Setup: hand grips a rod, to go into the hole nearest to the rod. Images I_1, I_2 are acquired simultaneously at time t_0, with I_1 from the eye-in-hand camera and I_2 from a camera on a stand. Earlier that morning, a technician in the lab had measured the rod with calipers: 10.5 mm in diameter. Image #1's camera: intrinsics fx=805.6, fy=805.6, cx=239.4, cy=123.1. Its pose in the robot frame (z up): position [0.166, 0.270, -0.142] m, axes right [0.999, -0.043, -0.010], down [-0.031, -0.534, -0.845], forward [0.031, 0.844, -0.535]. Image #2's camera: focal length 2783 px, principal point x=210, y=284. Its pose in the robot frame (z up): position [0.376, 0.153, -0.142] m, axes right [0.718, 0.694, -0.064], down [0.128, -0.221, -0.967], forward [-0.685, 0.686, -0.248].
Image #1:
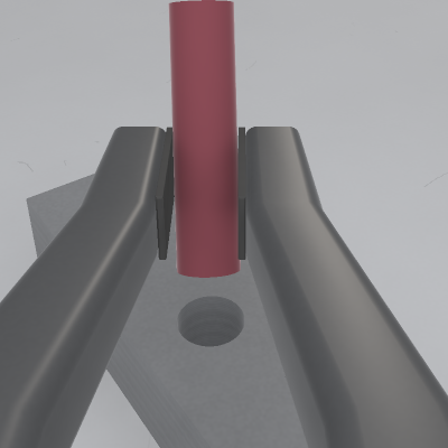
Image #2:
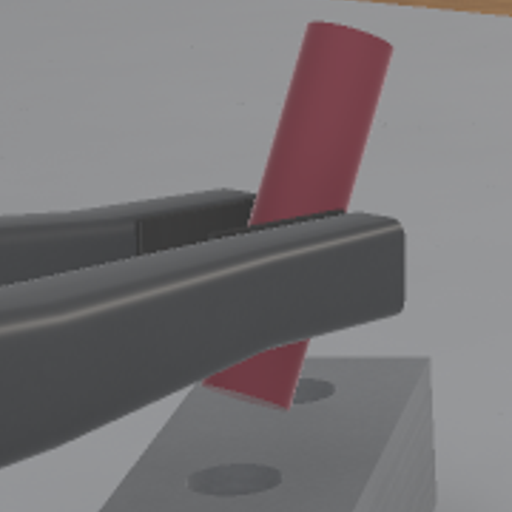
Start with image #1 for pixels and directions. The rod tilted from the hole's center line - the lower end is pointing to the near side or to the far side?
Near side

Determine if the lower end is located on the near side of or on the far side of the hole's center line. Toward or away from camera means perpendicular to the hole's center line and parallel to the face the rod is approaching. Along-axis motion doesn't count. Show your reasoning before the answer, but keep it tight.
Image #1: lower end at x=208, y=269, hole at x=210, y=320
Image #2: lower end at x=245, y=398, hole at x=234, y=479
Let g be the gap along the axis, d the offset away from image #1's camera, and s the offset to the right in image #1
s ≈ 0.0 mm
In image #1 it looks 8.1 mm out along the axis: 0.69 g + 0.72 d = 8.1
In image #2 it looks 9.1 mm out along the axis: 0.95 g + 0.23 d - 0.22 s = 9.1
Solving: g = 8.9 mm, d = 2.7 mm
So: Far side
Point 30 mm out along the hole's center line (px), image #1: x=204, y=175
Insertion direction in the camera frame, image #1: [0.01, 0.84, 0.53]
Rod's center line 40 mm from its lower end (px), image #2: x=342, y=65
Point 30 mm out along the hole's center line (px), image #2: x=217, y=223
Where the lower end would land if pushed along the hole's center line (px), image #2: x=250, y=473
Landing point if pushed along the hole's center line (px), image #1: x=210, y=309

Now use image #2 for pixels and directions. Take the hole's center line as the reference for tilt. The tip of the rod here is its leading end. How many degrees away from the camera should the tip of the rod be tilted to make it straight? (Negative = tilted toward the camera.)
21°

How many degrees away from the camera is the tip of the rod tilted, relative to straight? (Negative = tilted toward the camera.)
-21°
